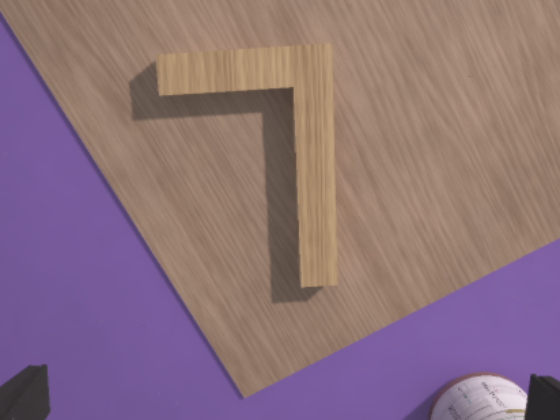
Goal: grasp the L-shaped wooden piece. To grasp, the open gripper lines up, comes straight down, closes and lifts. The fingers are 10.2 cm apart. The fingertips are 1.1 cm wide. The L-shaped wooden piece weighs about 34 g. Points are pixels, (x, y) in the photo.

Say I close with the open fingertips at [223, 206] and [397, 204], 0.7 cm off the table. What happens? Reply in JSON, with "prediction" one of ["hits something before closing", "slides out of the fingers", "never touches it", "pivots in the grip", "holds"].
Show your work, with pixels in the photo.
Way in: clear.
The fingers overlap it by 0.5 cm from their tips.
Width at the pads: 2.1 cm
Once gripped, the pads press on it head-on.
Weight: about 34 g
Center of mass: [284, 136], 4.4 cm horizontally from the middle of where it's gripped
The pads can hold that.
Answer: {"prediction": "holds"}
